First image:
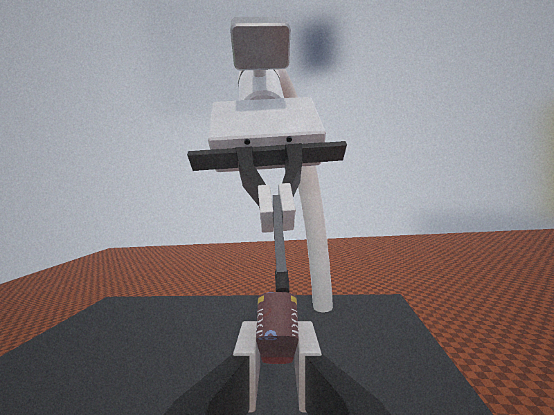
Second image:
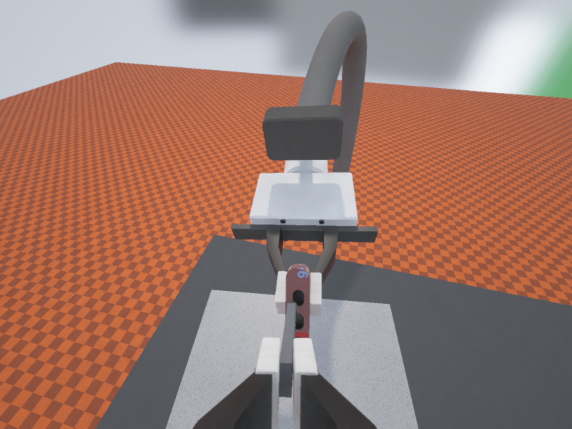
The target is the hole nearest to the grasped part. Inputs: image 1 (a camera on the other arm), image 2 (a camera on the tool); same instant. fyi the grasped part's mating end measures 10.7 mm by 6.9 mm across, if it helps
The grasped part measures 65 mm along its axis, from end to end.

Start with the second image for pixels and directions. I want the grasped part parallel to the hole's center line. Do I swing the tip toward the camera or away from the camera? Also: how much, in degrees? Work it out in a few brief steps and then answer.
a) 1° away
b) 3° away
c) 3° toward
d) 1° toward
Tip at (292, 308)
50 mm back along its center line: (287, 356)
If it were straight, that would be at (281, 348)
The difference has a component of 6.1 px away from the camera
At about 2.22 px/mm, that's 6.1 / 2.22 = 2.7 mm
Its back end leans asin(2.7 / 50) = 3° that way, so its tip points toward the camera
So: b

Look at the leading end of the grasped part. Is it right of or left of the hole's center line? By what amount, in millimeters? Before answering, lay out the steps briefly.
Tip at (292, 308), hole at (298, 298)
Gap along the axis ≈ 9.2 mm
Pushed straight in, it lands at (293, 304)
Its miss has a component of 3.5 px left
Scale that way ≈ 1.48 px/mm
Offset = 3.5 / 1.48 = 2.4 mm
So: left, 2.4 mm

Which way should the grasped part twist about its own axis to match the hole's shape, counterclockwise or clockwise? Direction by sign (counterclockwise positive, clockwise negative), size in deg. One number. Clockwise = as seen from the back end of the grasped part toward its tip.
0

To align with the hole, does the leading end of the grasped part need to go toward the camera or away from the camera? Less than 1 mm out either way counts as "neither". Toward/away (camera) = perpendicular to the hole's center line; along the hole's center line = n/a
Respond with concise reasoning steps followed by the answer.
The second image: tip at (292, 308), hole at (298, 298)
The first image: tip at (282, 292), hole at (276, 308)
Let g be the gap along the axis, d the offset away from the second image's camera, and s the offset to the right in the second image
s ≈ -2.4 mm
In the second image it looks 7.2 mm out along the axis: 0.31 g + 0.95 d + 0.02 s = 7.2
In the first image it looks 7.5 mm out along the axis: 0.95 g - 0.29 d - 0.07 s = 7.5
Solving: g = 9.1 mm, d = 4.6 mm
So: toward

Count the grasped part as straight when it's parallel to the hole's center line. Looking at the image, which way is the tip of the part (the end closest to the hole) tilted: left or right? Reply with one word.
left
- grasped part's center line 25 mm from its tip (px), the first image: (279, 250)
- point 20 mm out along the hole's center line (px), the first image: (276, 268)
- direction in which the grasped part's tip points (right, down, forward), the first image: [0.05, 0.71, -0.70]
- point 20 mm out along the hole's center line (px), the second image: (295, 308)
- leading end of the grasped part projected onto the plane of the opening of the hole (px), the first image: (283, 311)
